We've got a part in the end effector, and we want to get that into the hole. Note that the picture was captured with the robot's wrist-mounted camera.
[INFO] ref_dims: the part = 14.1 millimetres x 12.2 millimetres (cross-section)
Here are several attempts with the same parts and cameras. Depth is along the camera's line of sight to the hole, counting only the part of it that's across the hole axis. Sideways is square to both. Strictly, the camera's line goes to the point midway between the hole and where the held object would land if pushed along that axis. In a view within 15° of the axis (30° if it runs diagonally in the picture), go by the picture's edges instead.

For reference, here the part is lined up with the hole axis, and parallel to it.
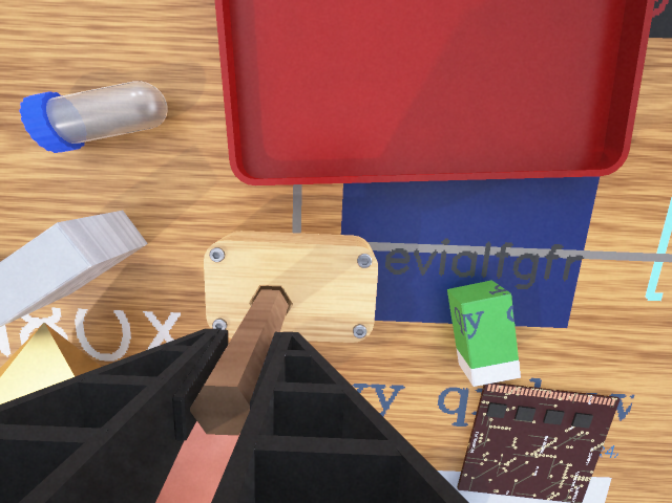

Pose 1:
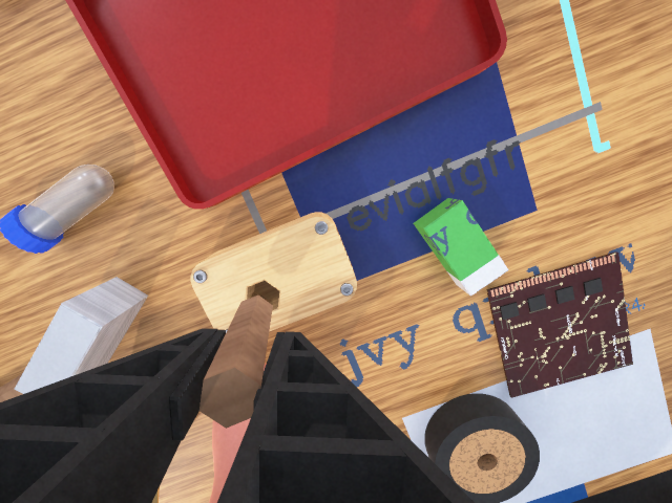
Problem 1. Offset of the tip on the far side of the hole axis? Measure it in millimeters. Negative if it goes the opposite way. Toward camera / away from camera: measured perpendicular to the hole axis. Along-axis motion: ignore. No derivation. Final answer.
+0.1

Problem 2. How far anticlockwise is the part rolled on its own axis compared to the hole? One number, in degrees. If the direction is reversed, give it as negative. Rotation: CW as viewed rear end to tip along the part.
-2

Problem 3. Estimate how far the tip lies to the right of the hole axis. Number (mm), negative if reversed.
+0.1

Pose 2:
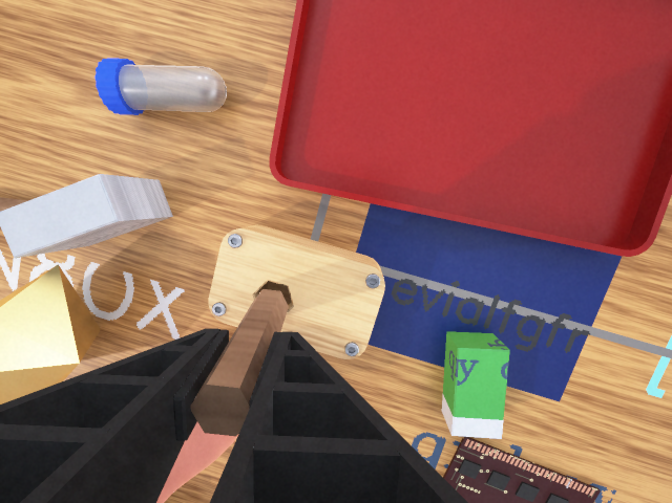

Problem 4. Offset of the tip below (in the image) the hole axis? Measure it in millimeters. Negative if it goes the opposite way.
+0.8

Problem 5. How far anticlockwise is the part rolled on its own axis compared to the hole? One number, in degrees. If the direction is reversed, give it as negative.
+8

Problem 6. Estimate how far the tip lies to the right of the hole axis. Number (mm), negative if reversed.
-0.2

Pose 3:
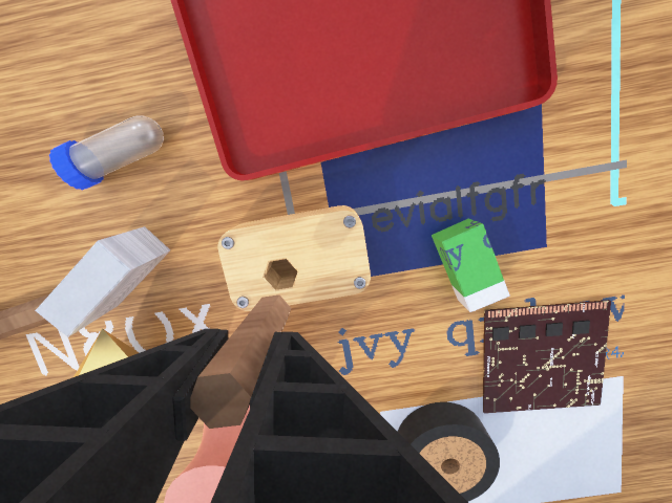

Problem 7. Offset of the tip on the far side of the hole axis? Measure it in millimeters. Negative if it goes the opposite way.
+5.3

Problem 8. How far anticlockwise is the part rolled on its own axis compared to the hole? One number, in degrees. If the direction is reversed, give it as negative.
-1

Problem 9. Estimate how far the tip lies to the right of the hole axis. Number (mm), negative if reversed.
+3.5

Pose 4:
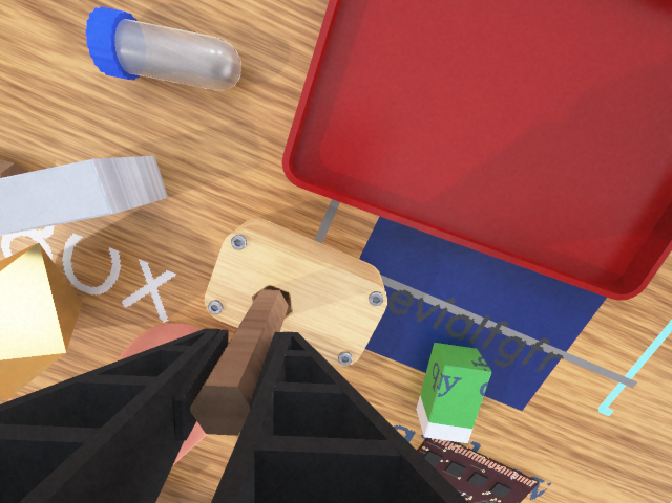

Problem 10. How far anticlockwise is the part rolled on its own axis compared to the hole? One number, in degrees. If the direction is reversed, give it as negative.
+20

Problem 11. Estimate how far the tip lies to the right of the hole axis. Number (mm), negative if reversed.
-0.8

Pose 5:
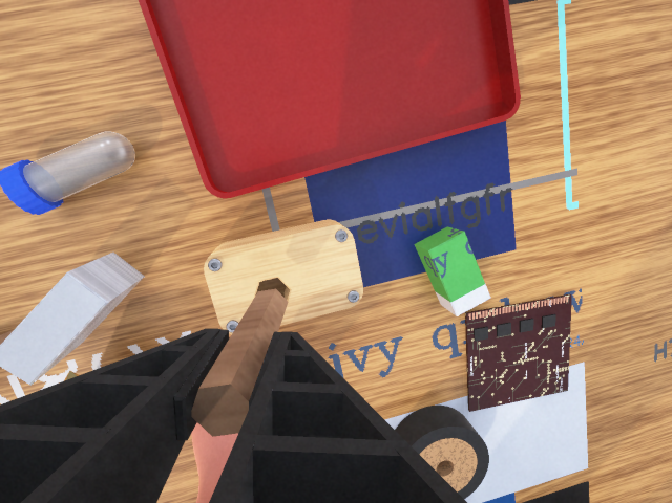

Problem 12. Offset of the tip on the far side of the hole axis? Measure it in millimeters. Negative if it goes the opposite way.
-2.3

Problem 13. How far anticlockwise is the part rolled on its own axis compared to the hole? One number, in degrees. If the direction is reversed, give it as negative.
-2

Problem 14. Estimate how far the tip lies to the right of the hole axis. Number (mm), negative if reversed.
-0.7

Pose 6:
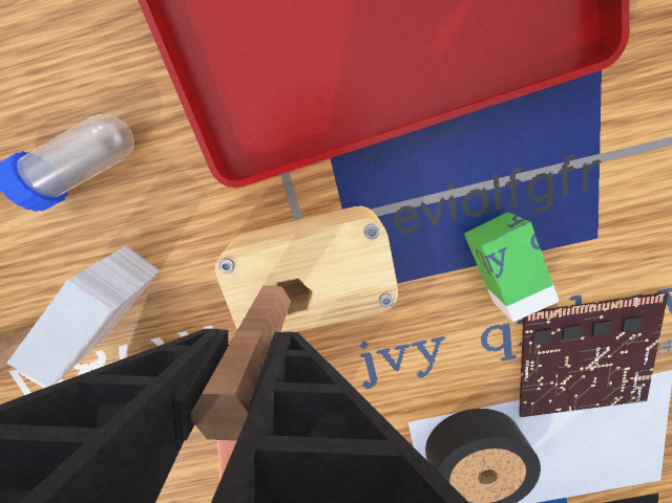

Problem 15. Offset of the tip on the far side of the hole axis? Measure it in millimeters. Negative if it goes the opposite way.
+2.1

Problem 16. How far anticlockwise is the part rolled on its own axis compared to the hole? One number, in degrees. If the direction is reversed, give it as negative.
-15

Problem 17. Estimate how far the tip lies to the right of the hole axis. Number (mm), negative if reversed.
-7.2

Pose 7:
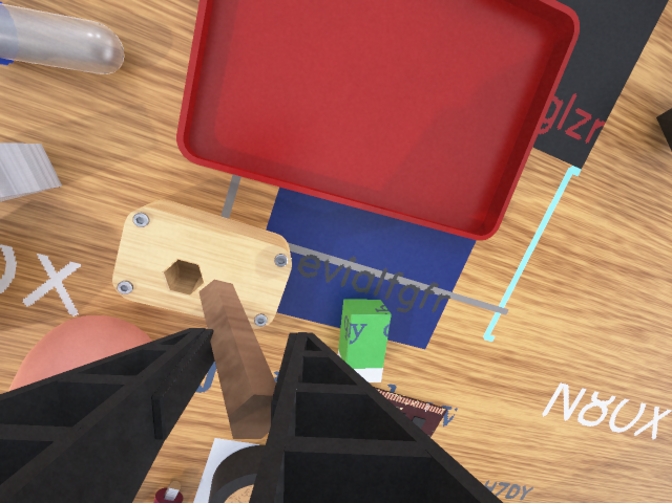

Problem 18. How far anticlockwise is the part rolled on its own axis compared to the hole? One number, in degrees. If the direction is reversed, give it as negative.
-5

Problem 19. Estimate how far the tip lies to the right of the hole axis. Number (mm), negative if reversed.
+14.3
